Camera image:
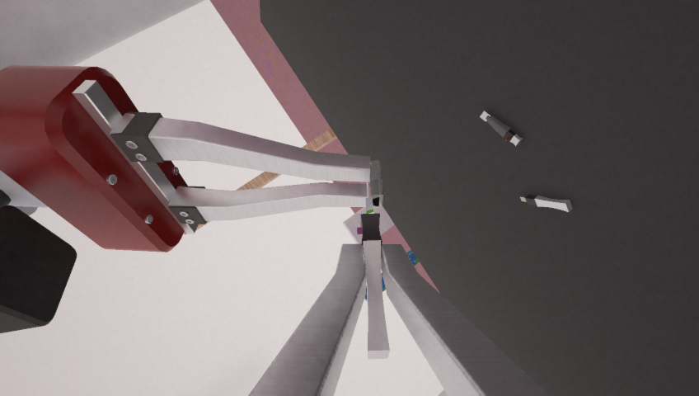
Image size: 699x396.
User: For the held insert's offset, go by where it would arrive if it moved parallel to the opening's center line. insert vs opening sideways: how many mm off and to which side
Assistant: 3 mm, left
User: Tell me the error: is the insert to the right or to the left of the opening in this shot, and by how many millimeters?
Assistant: To the left, 3 millimeters
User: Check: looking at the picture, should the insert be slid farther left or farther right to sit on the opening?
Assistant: Farther right
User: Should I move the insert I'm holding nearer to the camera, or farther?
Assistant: I should move it farther.
